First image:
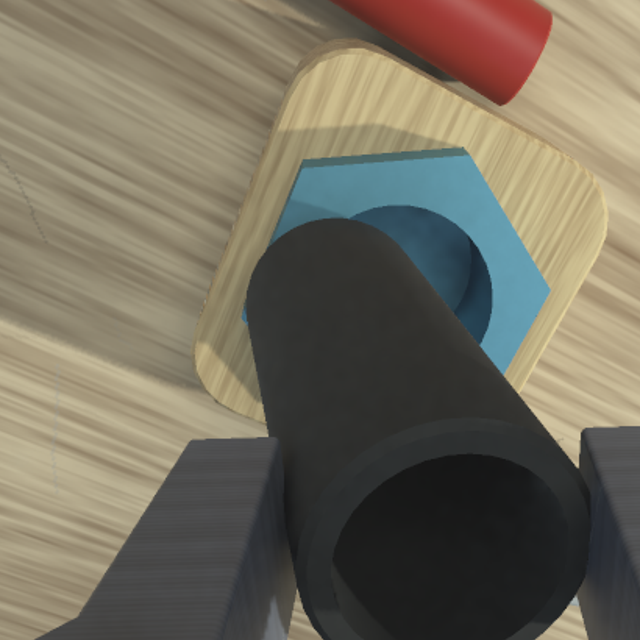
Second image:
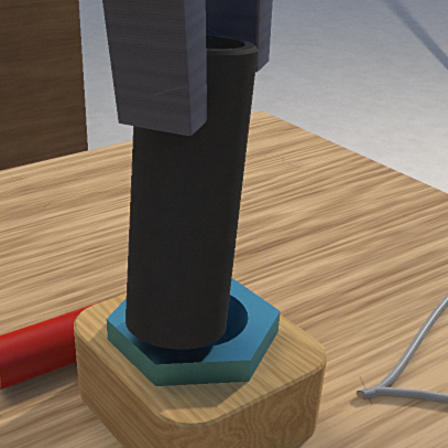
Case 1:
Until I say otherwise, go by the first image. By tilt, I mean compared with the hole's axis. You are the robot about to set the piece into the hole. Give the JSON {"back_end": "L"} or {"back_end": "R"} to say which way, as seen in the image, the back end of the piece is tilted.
{"back_end": "R"}

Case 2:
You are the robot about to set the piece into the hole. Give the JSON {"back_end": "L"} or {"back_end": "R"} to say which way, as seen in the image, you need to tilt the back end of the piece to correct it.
{"back_end": "L"}

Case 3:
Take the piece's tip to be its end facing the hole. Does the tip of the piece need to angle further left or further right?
Further right

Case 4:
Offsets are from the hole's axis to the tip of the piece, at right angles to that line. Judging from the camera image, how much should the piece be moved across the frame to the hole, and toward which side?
11 mm toward the right

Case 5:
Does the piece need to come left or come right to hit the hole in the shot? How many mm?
Right, 11 mm

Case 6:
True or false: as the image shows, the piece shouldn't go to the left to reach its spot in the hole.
True

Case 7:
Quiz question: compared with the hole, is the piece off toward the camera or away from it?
Toward it

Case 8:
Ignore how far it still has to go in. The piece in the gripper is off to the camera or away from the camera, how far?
To the camera, 2 mm.
